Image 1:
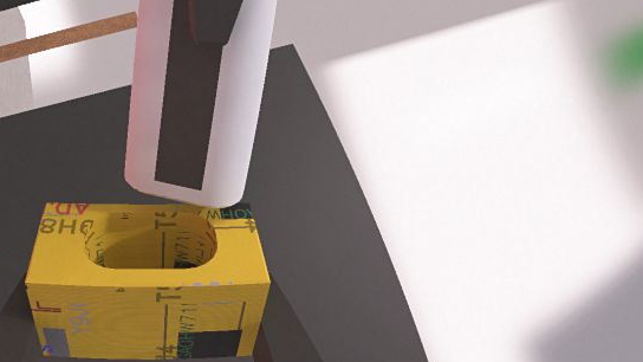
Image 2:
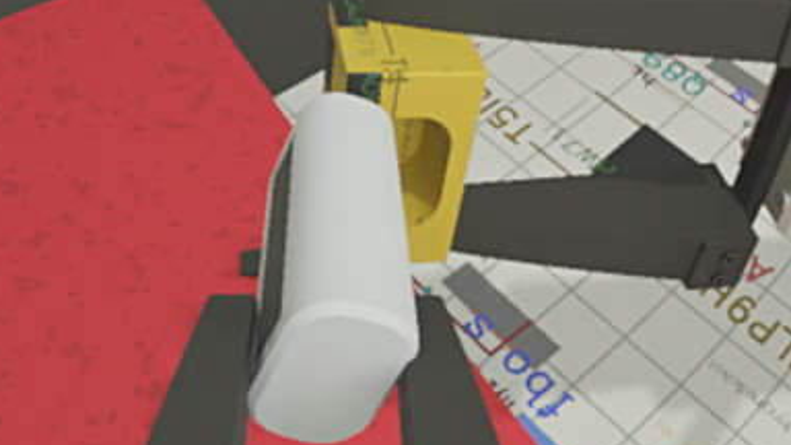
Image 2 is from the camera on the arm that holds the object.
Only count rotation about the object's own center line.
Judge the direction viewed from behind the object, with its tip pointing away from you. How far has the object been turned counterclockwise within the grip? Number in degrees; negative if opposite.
-21

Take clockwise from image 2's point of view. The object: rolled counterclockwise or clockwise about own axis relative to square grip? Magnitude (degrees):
Clockwise, 21 degrees

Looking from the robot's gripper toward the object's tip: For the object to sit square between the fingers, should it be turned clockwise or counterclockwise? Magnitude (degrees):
Counterclockwise, 21 degrees
